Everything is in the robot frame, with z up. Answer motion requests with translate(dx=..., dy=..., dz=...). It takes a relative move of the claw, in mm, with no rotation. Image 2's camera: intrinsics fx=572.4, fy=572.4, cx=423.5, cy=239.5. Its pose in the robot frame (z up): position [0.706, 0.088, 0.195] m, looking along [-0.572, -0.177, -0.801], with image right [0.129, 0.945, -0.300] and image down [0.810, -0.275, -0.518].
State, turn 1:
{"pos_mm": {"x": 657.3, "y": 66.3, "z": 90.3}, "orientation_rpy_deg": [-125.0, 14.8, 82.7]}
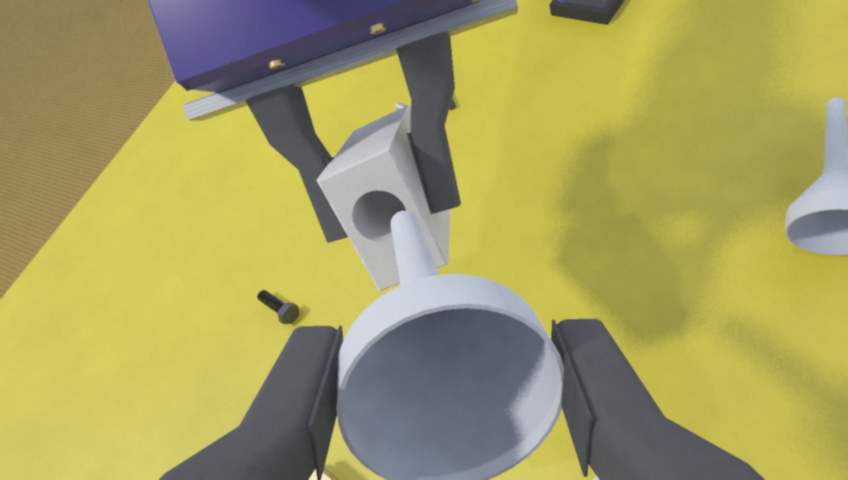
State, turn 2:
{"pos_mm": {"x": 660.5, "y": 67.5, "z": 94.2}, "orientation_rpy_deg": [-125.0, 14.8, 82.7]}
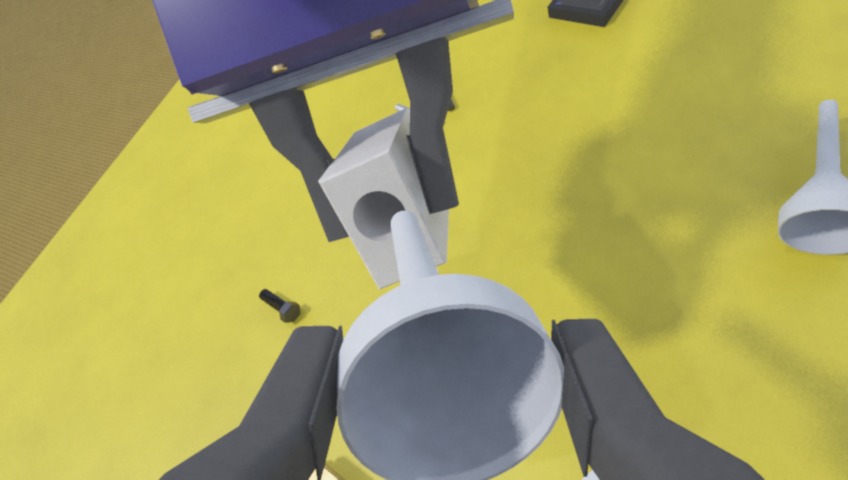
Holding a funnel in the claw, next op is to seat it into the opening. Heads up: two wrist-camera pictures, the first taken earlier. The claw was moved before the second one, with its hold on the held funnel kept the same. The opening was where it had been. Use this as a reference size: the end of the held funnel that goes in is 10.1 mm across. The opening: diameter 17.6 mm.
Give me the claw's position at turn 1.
{"x": 657.3, "y": 66.3, "z": 90.3}
